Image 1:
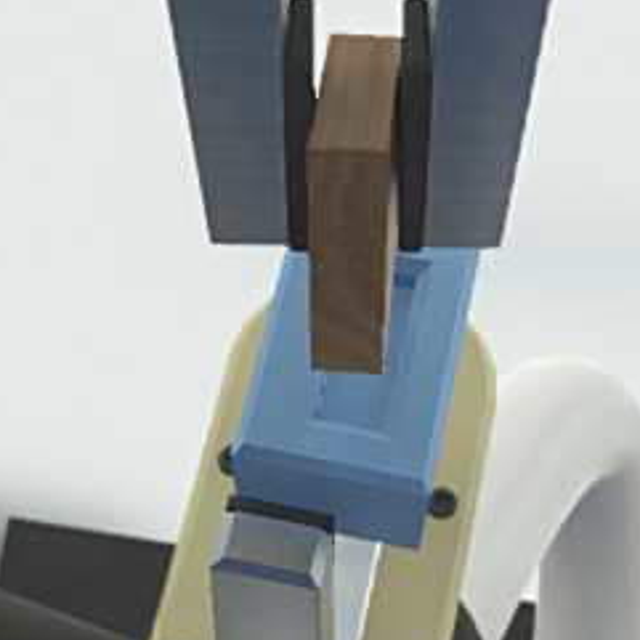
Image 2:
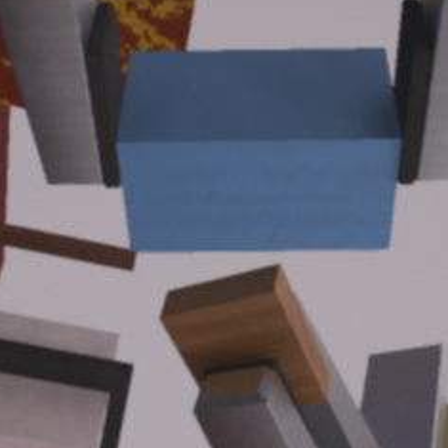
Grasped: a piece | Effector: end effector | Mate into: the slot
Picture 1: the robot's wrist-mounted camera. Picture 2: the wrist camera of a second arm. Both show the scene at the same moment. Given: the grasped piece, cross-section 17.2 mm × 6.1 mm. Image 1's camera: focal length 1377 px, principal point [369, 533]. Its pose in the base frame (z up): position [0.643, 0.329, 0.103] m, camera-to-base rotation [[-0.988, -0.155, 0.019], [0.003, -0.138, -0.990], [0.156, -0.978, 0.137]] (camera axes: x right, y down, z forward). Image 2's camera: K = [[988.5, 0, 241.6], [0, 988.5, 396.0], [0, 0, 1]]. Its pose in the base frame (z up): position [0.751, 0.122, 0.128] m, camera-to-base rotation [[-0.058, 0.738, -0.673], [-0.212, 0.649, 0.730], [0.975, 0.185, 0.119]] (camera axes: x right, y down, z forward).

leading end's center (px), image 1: [355, 310]
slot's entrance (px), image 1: [367, 339]
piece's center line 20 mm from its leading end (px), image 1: [357, 104]
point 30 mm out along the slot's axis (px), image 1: [381, 151]
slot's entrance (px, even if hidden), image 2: [254, 204]
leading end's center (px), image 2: [218, 290]
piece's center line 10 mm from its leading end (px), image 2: [246, 343]
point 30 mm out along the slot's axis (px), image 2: [256, 369]
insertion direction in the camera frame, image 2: [-0.02, -0.67, -0.74]
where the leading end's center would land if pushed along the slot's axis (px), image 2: [214, 207]
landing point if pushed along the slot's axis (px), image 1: [351, 382]
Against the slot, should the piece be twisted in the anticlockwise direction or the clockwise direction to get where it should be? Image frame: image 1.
clockwise
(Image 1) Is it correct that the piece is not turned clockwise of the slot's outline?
Yes
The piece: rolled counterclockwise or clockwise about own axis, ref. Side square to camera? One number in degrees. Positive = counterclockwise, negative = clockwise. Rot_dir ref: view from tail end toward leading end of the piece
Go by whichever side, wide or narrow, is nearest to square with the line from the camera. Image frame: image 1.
-4
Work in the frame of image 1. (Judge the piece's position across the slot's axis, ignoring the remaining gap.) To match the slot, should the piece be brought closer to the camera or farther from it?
Farther
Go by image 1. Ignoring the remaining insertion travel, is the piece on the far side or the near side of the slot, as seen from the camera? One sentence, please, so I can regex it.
It is on the near side.
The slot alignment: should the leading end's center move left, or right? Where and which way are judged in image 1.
right
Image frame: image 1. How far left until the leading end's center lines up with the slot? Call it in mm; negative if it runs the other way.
-1.3
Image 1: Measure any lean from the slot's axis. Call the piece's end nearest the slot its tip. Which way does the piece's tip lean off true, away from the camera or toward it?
Toward
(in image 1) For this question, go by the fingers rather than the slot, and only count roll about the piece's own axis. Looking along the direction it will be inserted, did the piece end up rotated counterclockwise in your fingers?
No
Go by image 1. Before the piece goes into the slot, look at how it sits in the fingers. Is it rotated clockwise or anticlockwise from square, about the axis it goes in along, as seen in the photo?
It's rotated clockwise from square.
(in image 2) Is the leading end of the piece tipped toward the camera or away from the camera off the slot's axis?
away
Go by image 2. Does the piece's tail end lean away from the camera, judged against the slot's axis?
no
